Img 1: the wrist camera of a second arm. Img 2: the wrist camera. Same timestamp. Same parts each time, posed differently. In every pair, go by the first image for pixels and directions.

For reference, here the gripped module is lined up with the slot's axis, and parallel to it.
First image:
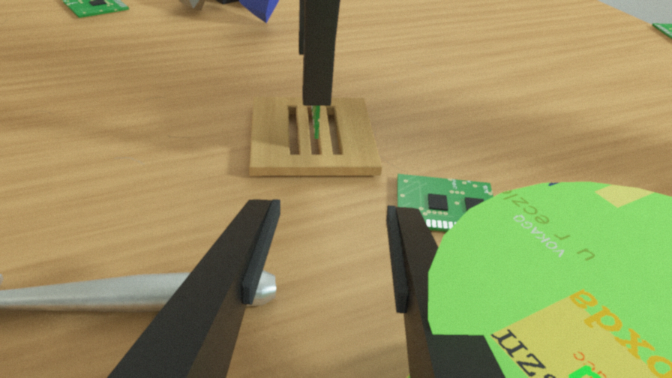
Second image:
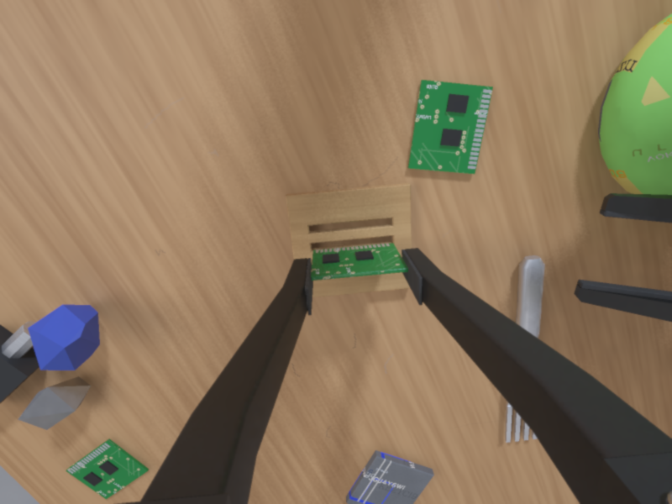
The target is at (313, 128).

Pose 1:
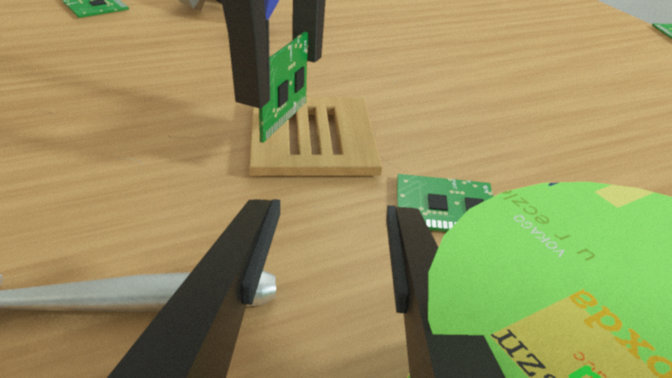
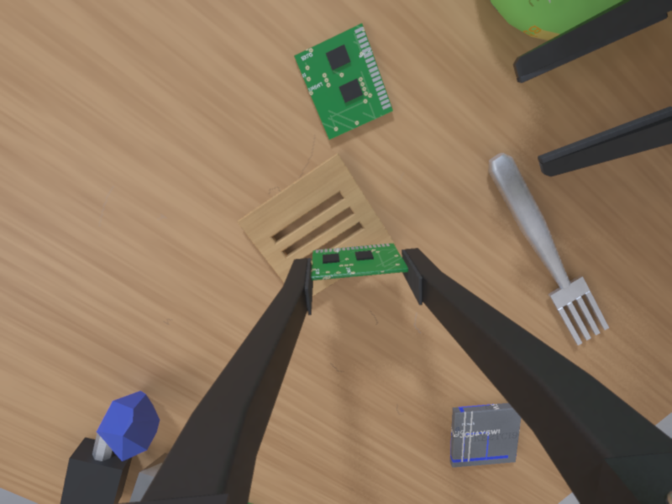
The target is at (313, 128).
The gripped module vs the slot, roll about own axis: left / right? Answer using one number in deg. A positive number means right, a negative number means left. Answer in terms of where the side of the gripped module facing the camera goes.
-28.3
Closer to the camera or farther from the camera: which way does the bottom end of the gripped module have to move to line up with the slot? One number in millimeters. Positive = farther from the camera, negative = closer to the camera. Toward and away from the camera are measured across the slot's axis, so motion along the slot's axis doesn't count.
12
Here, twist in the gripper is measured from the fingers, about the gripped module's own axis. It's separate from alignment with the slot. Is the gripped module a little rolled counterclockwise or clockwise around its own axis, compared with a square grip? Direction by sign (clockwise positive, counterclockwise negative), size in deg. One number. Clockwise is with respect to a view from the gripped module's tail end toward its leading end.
0.0
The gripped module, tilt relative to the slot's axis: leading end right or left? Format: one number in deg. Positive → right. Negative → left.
0.3
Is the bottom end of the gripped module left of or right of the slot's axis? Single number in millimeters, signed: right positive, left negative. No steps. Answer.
-12
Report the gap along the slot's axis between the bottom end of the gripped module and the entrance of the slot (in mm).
10

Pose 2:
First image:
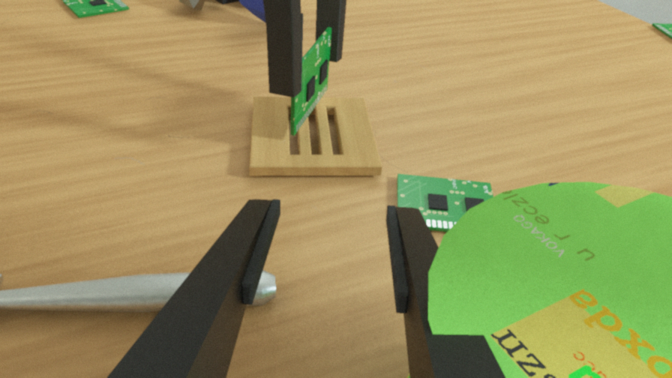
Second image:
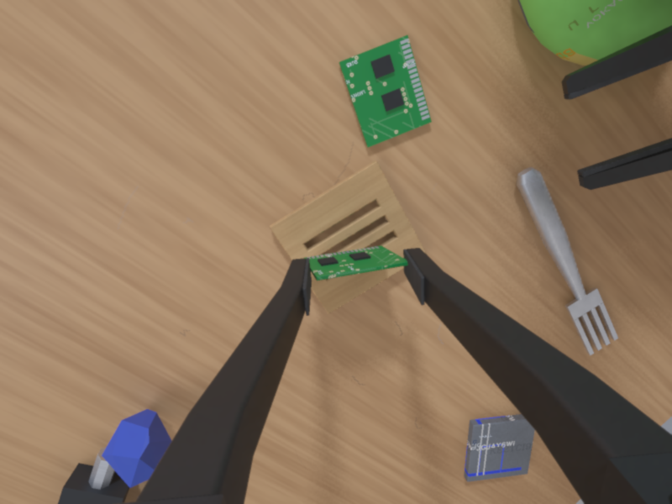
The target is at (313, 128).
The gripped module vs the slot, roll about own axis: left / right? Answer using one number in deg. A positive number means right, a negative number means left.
-25.6
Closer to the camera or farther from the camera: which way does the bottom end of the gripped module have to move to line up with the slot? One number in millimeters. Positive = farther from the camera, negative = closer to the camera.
-6
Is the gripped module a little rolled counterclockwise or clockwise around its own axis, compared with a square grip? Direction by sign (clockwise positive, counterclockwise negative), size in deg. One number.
-0.6
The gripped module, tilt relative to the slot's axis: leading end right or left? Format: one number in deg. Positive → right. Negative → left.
-0.4
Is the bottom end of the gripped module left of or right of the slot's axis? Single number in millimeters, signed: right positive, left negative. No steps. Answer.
-2
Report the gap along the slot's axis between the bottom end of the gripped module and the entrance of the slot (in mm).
5

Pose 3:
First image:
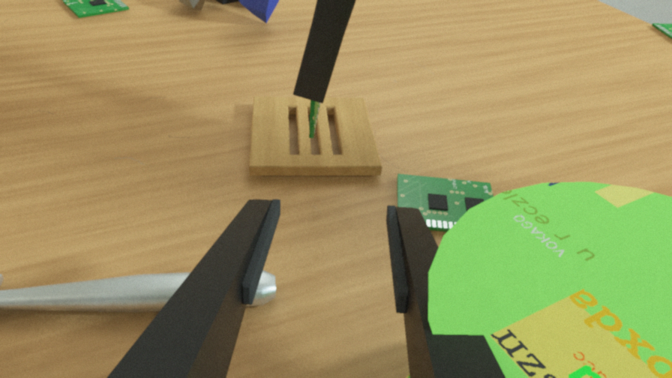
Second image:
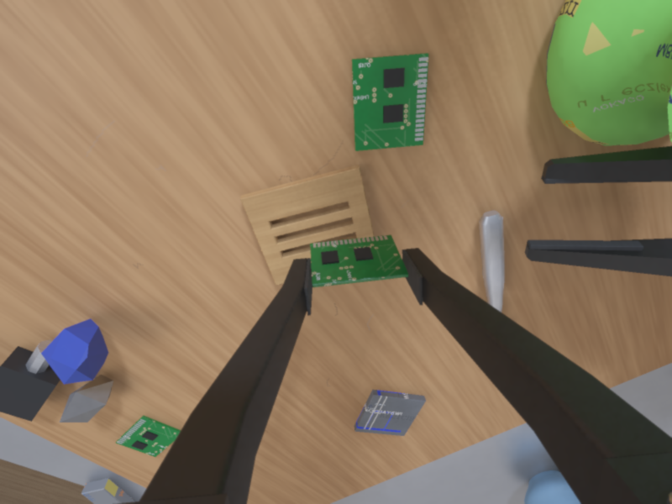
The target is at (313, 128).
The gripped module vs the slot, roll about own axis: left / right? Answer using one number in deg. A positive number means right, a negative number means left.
-9.4
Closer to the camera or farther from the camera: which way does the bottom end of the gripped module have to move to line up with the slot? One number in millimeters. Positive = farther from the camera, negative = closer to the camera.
16
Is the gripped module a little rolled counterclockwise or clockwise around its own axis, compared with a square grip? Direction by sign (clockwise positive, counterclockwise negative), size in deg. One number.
0.2
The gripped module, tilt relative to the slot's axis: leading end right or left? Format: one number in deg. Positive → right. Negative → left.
0.1
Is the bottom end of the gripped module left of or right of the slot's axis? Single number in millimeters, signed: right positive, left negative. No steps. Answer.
1
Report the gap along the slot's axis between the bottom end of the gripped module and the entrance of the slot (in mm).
17
